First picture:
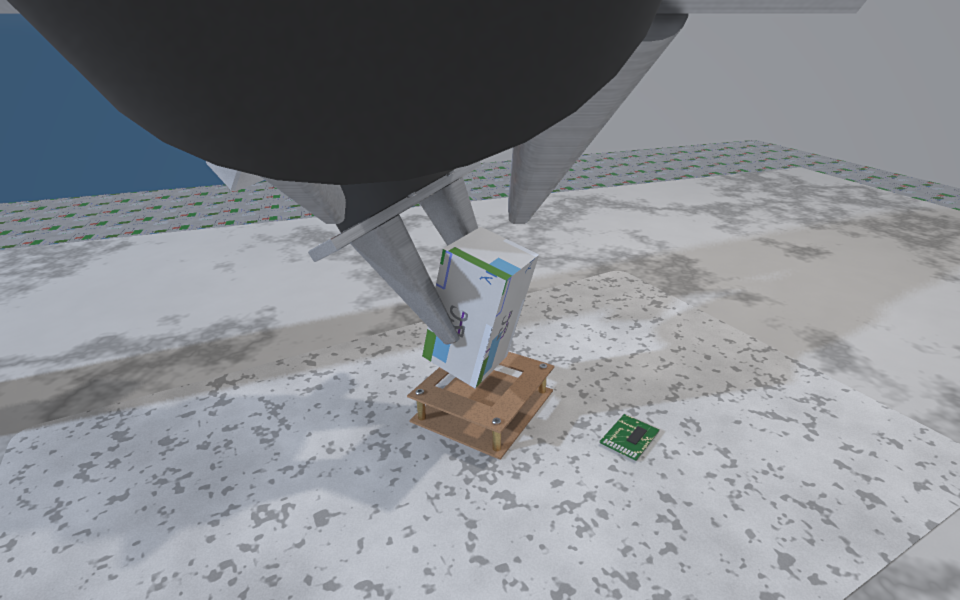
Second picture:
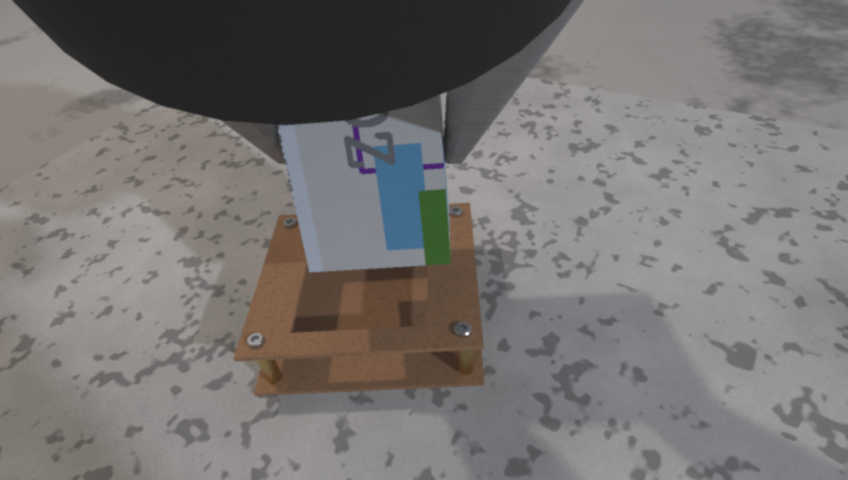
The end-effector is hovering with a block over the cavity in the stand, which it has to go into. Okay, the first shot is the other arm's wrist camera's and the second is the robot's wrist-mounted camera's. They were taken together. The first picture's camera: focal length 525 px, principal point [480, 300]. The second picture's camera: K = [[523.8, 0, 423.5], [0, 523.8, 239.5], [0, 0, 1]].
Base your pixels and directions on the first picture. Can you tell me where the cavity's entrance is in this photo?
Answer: [479, 378]
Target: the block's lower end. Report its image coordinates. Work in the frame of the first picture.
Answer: [465, 356]
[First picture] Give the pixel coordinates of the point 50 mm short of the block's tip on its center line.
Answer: [483, 288]
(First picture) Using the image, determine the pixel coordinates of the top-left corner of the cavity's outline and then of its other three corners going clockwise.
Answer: [433, 385], [469, 353], [524, 370], [491, 407]
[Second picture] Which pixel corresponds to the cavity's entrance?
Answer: [364, 278]
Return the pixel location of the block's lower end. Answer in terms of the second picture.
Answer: [386, 235]
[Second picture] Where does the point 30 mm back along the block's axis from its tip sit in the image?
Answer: [372, 135]
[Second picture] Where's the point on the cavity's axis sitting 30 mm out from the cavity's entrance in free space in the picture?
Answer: [346, 206]
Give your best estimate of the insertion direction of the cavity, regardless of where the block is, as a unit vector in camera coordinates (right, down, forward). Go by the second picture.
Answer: [0.09, 0.73, 0.68]
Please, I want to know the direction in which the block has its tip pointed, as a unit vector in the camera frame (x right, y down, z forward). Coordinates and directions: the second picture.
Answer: [0.09, 0.88, 0.47]
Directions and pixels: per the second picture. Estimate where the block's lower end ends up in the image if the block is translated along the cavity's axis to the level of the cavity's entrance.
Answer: [395, 283]
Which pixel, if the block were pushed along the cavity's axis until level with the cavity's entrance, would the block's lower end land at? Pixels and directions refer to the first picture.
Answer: [466, 385]
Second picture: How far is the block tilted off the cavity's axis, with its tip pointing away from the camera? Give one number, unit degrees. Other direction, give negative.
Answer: -15
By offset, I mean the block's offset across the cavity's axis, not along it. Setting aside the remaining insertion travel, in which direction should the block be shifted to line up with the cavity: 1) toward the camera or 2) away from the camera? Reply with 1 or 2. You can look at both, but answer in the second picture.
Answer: 2
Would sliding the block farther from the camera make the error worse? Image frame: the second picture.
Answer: No
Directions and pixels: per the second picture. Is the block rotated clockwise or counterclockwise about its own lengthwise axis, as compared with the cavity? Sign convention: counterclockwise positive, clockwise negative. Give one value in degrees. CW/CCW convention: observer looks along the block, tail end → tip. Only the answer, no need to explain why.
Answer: 0
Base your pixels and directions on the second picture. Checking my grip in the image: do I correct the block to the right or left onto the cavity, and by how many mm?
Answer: Left, 9 mm
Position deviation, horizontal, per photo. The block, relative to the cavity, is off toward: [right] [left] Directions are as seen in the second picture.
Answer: Right
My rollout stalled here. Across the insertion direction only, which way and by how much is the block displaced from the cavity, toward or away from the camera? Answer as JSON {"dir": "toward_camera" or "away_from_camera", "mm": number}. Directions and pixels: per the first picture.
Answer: {"dir": "toward_camera", "mm": 7}
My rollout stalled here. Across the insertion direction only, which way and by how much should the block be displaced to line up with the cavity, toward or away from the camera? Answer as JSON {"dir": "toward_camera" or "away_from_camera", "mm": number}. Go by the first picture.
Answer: {"dir": "away_from_camera", "mm": 7}
